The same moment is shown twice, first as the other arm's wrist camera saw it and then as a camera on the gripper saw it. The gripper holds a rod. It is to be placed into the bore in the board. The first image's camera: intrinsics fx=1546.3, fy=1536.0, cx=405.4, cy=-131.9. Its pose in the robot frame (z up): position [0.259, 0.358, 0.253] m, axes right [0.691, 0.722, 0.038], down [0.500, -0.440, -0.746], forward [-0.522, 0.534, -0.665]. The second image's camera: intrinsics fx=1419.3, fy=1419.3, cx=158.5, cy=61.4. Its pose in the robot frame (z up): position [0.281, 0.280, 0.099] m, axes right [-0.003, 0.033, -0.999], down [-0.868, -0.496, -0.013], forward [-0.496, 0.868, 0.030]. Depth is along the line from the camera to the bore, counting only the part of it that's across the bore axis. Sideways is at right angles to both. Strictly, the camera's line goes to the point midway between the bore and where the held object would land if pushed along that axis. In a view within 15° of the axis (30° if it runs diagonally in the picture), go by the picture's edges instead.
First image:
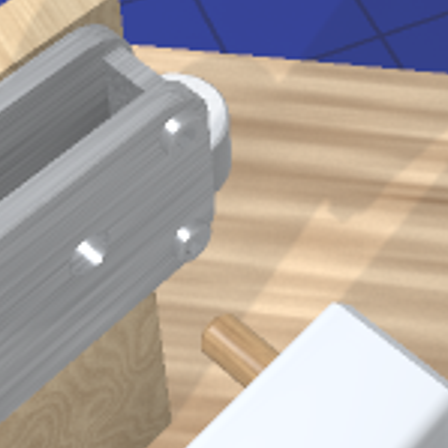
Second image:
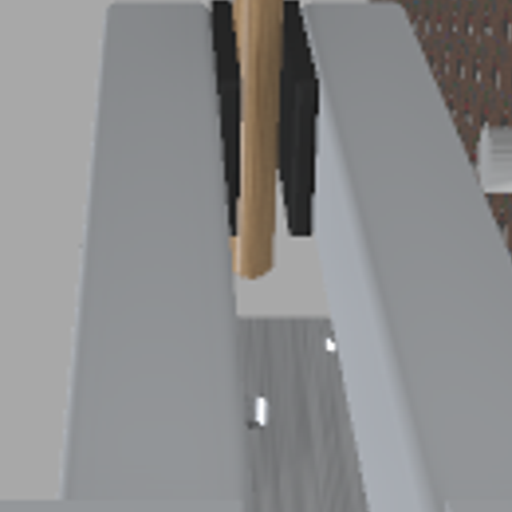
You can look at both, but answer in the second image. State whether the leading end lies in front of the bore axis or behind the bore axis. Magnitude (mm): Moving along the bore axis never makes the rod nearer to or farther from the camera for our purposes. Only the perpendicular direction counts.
Behind, 2.7 mm
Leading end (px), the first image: (212, 328)
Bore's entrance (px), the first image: (89, 253)
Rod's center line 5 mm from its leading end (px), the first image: (243, 354)
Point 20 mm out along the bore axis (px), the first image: (205, 353)
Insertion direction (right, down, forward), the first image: [-0.76, -0.45, 0.47]
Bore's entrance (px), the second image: (247, 411)
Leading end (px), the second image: (250, 270)
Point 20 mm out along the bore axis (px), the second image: (251, 270)
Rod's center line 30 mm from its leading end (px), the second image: (257, 36)
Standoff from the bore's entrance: 18.3 mm
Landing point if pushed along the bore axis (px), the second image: (246, 397)
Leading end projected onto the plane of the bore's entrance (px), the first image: (106, 239)
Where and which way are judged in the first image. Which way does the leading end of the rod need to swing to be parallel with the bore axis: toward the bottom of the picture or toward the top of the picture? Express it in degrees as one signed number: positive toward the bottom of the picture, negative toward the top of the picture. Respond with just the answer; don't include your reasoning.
0.0
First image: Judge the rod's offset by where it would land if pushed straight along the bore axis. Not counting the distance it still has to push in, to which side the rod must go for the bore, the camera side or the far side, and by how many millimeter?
To the camera side, 1.0 mm.
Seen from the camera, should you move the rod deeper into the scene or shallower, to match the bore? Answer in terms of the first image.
Shallower
